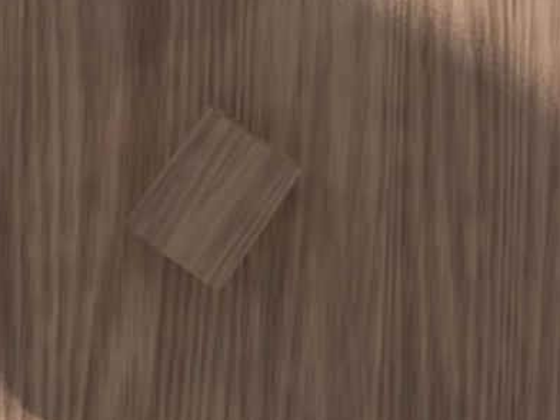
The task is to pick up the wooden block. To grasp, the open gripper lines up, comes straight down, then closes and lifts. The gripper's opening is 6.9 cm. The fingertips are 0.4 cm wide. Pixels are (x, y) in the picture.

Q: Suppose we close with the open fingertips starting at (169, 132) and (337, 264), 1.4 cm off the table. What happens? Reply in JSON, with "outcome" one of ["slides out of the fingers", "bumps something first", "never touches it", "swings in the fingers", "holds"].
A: {"outcome": "holds"}
